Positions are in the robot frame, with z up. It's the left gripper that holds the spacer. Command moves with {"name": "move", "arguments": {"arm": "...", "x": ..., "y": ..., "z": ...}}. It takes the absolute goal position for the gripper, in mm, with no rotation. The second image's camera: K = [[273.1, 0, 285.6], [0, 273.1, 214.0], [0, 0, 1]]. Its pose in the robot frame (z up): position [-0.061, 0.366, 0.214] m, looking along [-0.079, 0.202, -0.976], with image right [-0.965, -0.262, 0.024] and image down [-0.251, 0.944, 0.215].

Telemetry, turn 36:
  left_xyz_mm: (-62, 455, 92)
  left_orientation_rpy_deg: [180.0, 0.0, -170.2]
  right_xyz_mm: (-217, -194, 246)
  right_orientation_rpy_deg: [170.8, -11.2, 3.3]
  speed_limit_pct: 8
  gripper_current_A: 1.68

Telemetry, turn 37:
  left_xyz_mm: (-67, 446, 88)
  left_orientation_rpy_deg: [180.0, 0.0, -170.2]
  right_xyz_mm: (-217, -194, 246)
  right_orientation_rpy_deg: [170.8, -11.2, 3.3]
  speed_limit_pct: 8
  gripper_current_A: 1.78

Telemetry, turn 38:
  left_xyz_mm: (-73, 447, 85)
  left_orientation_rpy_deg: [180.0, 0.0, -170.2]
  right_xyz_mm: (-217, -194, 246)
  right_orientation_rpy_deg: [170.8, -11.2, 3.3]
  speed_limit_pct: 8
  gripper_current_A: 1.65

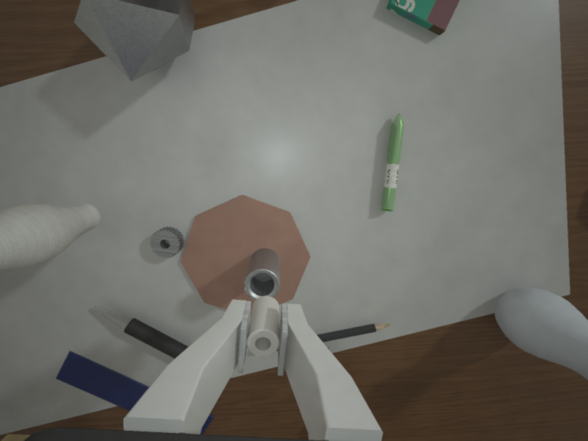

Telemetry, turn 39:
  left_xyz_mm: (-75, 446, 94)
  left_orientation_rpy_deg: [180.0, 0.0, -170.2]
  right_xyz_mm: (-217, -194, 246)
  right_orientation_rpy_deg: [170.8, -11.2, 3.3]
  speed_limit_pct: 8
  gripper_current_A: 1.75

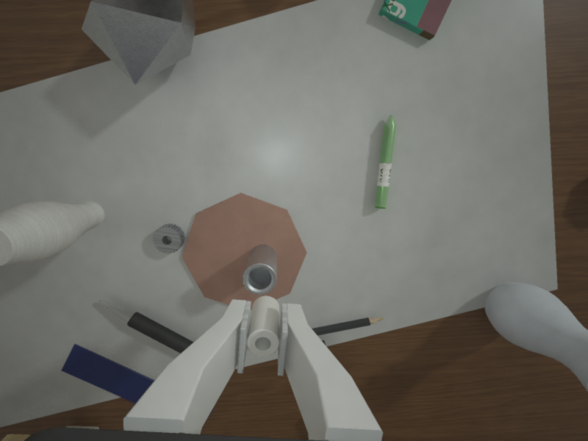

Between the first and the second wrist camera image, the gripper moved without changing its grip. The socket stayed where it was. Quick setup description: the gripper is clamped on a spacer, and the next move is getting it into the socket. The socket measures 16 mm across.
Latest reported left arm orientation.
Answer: [180.0, 0.0, -170.2]

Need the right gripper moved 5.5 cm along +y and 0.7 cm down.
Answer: {"name": "move", "arguments": {"arm": "right", "x": -217, "y": -139, "z": 239}}

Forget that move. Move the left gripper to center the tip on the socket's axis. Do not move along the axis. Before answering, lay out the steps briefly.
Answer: Now at (-75, 446, 94)
Move by (6, 1, 0)
x: -75 + 6 = -69
y: 446 + 1 = 447
z: 94 + 0 = 94
Final answer: {"name": "move", "arguments": {"arm": "left", "x": -69, "y": 447, "z": 94}}

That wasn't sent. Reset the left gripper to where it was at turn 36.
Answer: {"name": "move", "arguments": {"arm": "left", "x": -62, "y": 455, "z": 92}}
